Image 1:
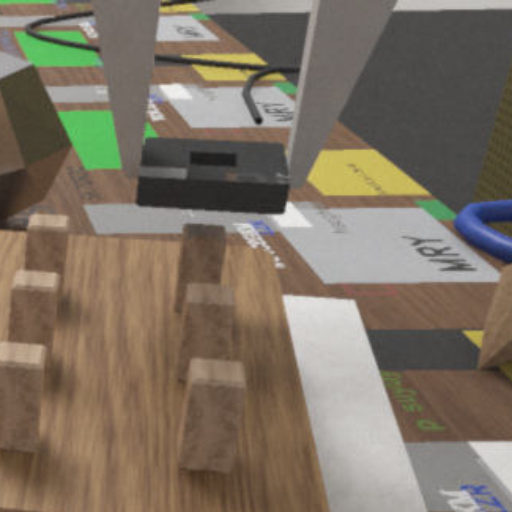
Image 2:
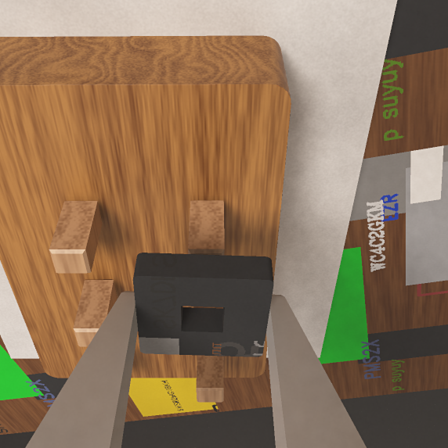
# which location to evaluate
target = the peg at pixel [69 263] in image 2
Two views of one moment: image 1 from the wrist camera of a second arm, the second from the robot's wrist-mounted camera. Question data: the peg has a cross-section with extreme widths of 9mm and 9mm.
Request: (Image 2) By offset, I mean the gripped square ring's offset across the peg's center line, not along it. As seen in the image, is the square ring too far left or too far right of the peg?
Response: Too far right
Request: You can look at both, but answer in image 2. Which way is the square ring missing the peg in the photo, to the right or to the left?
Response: It's missing it to the right.
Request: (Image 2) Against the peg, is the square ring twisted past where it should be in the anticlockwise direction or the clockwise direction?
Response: clockwise
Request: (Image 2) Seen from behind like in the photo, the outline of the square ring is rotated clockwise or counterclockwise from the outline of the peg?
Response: clockwise
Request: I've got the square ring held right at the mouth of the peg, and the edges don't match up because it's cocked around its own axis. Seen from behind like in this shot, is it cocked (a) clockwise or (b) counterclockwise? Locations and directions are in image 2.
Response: a
